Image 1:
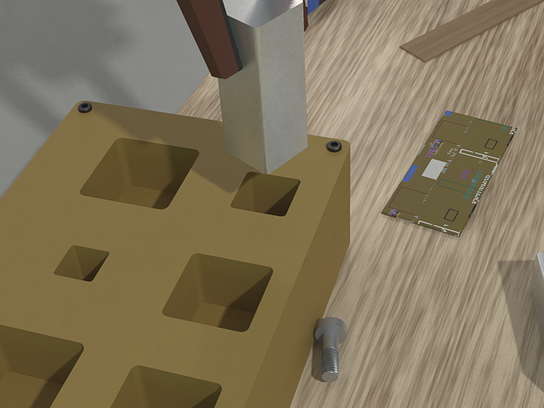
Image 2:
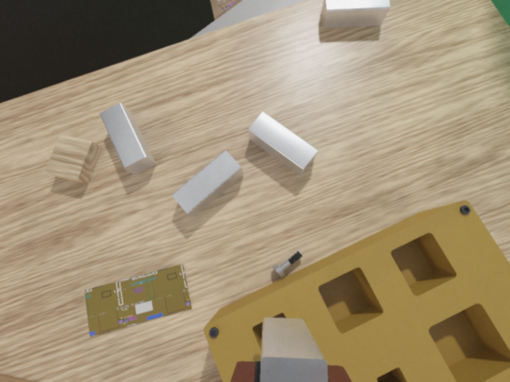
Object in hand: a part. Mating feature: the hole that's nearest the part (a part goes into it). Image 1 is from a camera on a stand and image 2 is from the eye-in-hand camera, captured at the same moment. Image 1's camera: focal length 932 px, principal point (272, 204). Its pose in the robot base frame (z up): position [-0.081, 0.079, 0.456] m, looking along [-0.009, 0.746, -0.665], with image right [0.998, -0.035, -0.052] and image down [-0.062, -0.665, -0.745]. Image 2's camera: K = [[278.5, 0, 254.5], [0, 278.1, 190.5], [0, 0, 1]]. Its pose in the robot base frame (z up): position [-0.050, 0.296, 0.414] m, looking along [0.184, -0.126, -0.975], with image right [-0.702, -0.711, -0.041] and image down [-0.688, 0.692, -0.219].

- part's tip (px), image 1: (266, 147)
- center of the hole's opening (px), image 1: (265, 193)
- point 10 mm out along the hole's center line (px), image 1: (264, 171)
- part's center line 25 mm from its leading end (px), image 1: (262, 84)
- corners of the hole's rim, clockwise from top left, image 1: (247, 170), (301, 179), (284, 217), (229, 207)
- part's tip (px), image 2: (283, 340)
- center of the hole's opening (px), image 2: (275, 337)
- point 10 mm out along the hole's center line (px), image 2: (275, 342)
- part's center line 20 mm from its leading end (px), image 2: (286, 355)
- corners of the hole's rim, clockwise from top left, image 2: (251, 327), (283, 311), (299, 347), (266, 363)
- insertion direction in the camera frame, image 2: [0.04, 0.22, 0.97]
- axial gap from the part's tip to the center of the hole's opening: 25.2 mm
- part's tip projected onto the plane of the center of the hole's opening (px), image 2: (280, 326)
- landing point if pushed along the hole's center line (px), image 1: (270, 204)
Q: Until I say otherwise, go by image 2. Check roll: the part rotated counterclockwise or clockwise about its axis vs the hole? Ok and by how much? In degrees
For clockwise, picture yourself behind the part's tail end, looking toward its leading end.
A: 26° clockwise
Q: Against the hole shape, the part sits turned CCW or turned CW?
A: CW
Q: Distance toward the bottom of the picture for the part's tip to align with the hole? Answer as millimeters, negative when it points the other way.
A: 5.4
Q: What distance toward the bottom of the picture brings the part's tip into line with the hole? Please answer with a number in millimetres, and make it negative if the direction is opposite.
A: 5.4
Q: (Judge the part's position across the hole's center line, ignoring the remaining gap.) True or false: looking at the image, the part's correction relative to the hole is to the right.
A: False
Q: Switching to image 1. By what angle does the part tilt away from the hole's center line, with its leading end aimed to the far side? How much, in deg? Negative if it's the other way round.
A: 0
